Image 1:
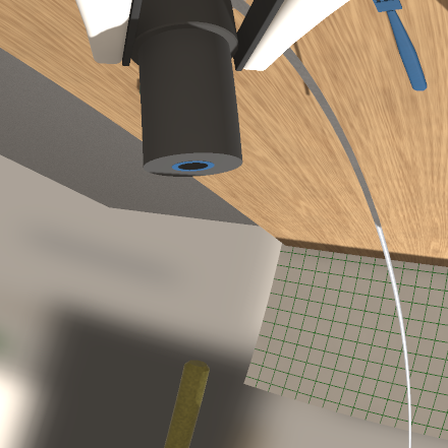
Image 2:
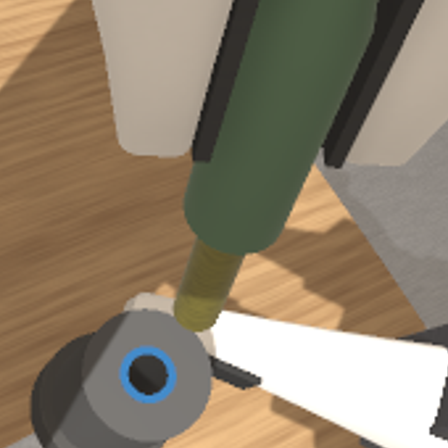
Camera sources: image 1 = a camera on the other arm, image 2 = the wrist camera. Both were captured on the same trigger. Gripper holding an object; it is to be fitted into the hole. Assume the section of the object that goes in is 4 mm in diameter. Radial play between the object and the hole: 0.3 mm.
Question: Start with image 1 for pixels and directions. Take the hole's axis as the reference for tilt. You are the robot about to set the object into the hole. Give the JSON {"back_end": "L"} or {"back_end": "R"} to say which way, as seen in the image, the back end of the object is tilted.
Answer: {"back_end": "L"}
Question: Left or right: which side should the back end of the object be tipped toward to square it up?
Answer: Right
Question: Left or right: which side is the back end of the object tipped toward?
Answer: Left
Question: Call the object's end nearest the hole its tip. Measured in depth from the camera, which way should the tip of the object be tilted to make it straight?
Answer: Away from the camera
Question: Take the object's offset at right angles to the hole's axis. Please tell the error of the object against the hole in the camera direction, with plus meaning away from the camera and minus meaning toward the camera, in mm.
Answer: +3.6 mm
